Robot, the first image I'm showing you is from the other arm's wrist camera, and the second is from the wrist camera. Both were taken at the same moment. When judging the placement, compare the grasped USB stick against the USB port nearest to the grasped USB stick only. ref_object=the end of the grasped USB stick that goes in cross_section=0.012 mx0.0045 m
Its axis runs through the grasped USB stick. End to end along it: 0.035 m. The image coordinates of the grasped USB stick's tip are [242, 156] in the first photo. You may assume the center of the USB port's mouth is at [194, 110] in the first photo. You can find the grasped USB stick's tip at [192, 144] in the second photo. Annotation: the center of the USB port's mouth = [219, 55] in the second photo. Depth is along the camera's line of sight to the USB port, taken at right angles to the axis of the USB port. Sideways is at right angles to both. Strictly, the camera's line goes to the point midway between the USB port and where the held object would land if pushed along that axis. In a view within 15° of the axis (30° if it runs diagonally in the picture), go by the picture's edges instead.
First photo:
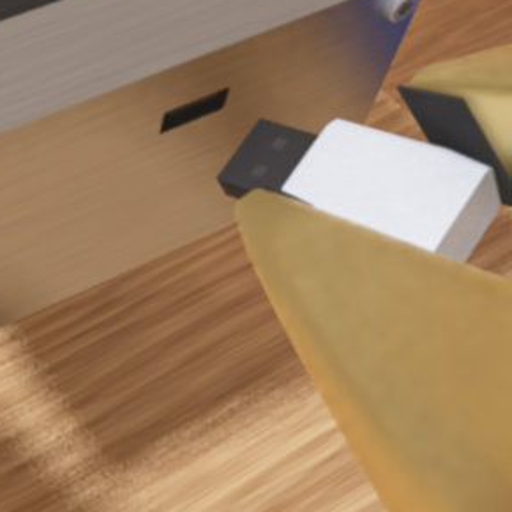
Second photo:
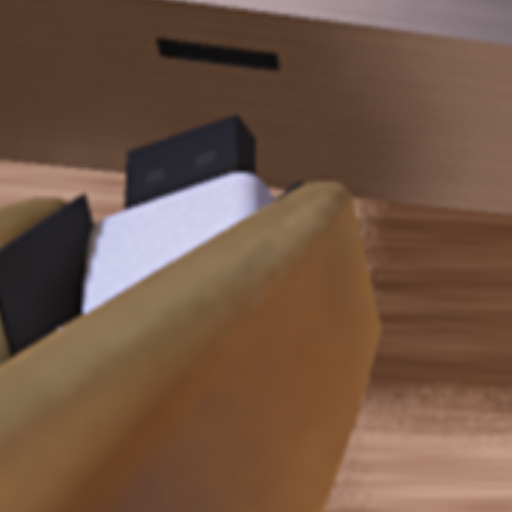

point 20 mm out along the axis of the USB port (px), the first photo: [275, 199]
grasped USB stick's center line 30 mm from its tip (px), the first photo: [431, 218]
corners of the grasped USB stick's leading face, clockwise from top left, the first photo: [259, 116], [268, 135], [224, 195], [214, 177]
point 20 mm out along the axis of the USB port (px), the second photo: [175, 217]
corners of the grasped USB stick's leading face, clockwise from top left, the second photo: [125, 150], [237, 111], [256, 138], [146, 176]
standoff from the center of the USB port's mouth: 12 mm
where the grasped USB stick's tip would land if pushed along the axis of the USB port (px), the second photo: [217, 50]
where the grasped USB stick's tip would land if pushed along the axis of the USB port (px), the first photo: [195, 105]
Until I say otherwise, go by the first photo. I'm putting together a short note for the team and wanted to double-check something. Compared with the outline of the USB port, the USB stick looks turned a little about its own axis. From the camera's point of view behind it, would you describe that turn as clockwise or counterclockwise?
Counterclockwise
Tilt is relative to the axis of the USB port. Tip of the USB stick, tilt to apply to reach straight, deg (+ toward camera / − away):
11°
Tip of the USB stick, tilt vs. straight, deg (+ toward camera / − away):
-11°
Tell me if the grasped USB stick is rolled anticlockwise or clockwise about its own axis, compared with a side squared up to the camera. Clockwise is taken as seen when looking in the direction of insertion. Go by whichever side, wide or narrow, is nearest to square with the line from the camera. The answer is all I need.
clockwise
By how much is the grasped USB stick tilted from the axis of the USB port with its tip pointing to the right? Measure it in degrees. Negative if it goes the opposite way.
-24
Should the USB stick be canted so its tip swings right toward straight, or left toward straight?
Right
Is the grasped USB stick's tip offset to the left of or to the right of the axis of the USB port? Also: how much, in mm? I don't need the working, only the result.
right, 1 mm
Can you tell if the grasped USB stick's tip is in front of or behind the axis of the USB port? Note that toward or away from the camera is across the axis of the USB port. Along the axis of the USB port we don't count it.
in front
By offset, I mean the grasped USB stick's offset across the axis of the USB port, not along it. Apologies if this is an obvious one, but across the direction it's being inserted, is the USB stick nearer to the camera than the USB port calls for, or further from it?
nearer
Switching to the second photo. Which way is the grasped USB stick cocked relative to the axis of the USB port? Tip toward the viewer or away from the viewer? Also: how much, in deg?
away, 25°
